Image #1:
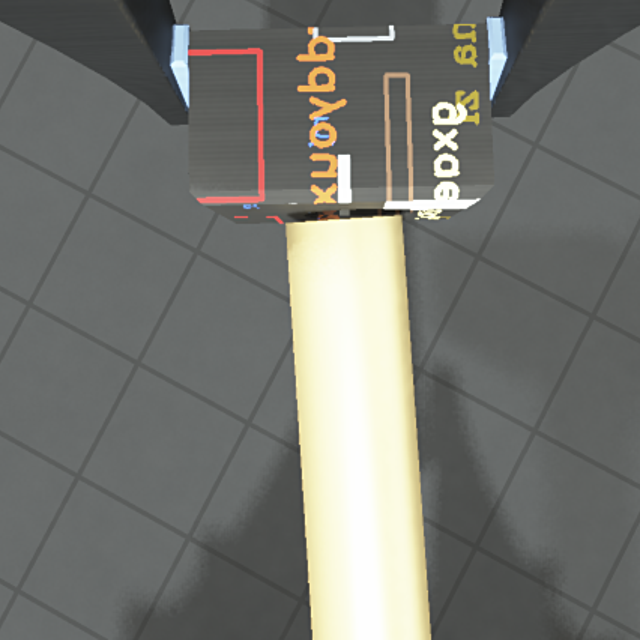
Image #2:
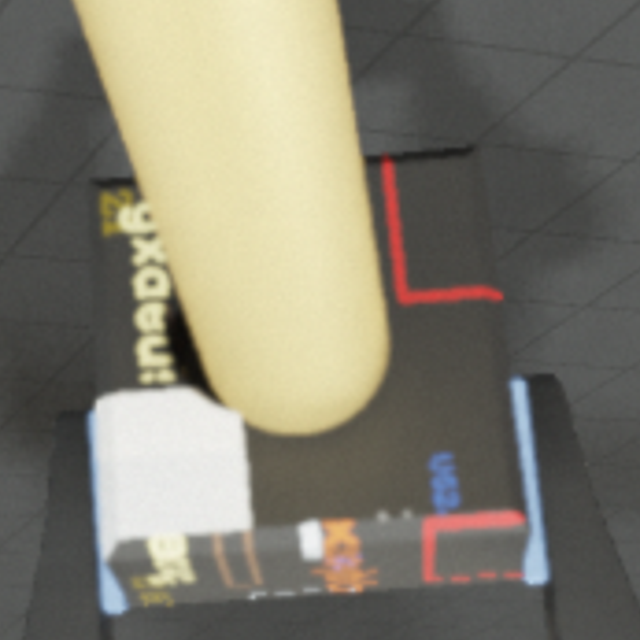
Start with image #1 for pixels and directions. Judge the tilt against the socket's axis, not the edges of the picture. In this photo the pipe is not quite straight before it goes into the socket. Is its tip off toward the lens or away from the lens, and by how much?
Toward the lens, 4°

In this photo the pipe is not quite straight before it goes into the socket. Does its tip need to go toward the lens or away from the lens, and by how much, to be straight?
Away from the lens, 4°

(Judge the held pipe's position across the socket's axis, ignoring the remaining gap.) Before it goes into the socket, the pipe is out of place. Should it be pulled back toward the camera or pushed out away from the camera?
Pushed out

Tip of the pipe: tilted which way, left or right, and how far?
2° to the left

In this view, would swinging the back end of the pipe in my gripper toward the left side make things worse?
No

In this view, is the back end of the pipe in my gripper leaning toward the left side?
No

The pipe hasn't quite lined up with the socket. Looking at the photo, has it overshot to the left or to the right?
It has overshot to the left.

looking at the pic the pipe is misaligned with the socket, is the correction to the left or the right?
to the right

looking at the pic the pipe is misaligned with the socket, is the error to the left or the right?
to the left
